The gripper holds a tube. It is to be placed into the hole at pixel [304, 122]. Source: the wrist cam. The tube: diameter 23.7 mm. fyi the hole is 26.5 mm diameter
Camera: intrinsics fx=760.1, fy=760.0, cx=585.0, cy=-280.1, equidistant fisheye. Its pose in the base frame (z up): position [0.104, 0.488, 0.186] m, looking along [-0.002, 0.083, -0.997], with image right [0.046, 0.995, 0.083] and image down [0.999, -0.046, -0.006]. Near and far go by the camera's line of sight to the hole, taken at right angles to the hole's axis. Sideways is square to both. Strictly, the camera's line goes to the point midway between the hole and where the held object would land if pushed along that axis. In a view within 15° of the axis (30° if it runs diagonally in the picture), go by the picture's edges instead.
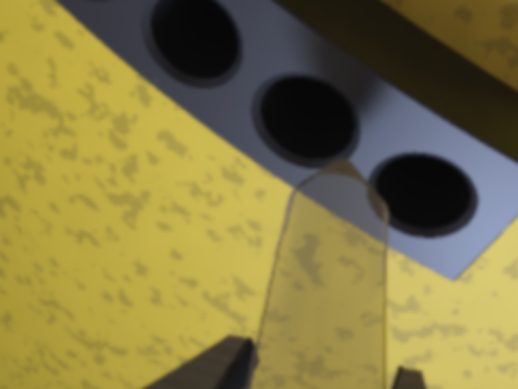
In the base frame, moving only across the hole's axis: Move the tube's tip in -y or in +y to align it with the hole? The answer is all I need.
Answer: -y
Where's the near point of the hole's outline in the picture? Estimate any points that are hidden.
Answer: (321, 85)
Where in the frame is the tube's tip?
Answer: (343, 168)
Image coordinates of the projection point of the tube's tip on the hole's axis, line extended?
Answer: (296, 138)
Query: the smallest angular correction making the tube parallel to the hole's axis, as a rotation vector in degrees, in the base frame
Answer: [7, 0, 0]
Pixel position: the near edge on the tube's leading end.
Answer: (347, 159)
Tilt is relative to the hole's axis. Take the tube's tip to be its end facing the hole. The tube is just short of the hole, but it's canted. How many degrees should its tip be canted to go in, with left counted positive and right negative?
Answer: -6°
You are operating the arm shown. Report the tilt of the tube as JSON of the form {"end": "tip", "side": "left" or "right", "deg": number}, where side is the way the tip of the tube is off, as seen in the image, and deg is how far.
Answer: {"end": "tip", "side": "left", "deg": 6}
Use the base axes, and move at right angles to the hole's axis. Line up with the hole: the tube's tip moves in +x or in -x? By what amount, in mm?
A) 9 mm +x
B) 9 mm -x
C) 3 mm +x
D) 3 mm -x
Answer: B
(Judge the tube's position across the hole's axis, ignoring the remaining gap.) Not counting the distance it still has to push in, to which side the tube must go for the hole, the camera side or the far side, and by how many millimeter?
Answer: To the camera side, 2 mm.
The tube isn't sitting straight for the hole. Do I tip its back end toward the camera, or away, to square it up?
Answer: Away
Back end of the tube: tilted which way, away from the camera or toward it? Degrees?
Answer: Toward the camera, 4°
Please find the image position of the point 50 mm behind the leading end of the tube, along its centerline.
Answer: (327, 292)
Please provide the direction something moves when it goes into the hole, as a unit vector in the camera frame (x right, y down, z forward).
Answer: [-0.08, 0.01, 1.00]
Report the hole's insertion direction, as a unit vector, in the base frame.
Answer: [0.00, 0.00, -1.00]
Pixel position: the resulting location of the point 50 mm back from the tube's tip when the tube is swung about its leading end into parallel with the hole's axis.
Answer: (296, 292)
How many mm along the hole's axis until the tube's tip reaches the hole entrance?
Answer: 9 mm
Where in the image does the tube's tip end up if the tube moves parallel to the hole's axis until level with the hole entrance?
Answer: (350, 151)
